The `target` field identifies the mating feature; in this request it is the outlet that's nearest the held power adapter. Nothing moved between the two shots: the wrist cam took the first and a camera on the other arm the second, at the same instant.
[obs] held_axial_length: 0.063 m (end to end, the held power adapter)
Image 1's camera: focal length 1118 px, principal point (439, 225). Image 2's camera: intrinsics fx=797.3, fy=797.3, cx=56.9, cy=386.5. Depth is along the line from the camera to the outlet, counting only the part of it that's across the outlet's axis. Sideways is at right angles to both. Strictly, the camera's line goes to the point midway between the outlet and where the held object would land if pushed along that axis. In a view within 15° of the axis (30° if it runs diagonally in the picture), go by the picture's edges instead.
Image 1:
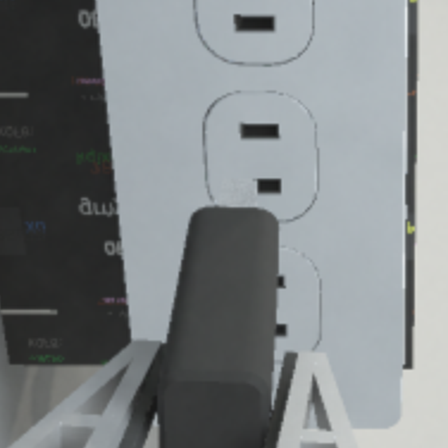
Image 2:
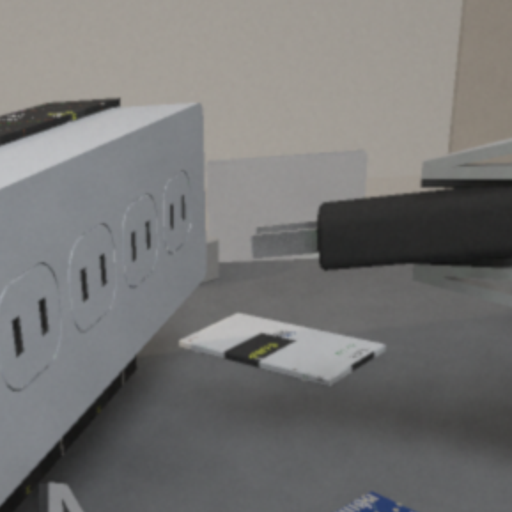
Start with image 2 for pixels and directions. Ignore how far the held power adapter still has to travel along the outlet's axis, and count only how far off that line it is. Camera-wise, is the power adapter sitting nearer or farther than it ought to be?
nearer
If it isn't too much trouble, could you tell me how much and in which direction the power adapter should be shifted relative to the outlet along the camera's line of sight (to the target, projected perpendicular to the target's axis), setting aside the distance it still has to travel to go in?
2.5 mm away from the camera
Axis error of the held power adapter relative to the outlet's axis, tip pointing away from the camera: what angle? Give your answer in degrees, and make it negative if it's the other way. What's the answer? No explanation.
-5
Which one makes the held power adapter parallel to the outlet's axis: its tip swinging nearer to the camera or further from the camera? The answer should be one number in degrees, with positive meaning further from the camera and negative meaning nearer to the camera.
5
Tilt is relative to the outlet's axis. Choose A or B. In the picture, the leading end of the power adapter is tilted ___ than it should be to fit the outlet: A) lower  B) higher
A
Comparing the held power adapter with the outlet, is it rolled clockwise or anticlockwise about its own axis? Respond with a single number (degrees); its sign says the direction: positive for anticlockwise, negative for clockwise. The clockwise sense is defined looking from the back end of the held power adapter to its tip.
-4
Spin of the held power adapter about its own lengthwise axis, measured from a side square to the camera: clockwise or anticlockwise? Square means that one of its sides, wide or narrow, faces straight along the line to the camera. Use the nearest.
Anticlockwise
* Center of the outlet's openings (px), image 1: (260, 159)
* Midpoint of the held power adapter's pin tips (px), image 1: (240, 210)
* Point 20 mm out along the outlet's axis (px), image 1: (247, 195)
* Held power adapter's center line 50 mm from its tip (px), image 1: (220, 379)
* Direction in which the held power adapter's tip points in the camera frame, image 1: [-0.09, -0.52, 0.85]
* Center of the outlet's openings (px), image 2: (141, 240)
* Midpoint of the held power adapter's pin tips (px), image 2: (254, 242)
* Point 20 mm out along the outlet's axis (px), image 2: (208, 241)
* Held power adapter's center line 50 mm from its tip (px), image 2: (458, 223)
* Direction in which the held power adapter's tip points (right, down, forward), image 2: [-0.94, 0.03, 0.35]
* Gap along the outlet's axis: 33.4 mm
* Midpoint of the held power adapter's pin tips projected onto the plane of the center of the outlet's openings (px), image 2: (138, 240)
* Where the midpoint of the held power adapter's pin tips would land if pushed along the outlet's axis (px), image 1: (263, 148)
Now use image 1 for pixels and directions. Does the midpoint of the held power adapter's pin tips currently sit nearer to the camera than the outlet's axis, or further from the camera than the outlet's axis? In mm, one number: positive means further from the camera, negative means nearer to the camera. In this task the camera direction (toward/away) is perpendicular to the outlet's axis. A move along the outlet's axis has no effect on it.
-2.5
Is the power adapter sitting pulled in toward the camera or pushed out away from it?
Pulled in toward the camera, 2.5 mm.
